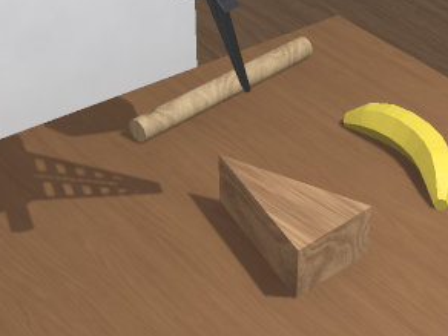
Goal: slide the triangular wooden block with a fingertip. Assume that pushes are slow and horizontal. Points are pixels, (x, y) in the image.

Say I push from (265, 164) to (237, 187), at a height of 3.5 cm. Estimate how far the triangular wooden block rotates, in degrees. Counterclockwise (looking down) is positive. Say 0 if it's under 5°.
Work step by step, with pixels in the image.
In the image, it goes mostly left.
The center of mass is at (293, 225). Projected to the push's height, it's at (294, 210).
The push's line passes above the center of mass.
Pushing left, above the center of mass, turns it counterclockwise.
Answer: 23
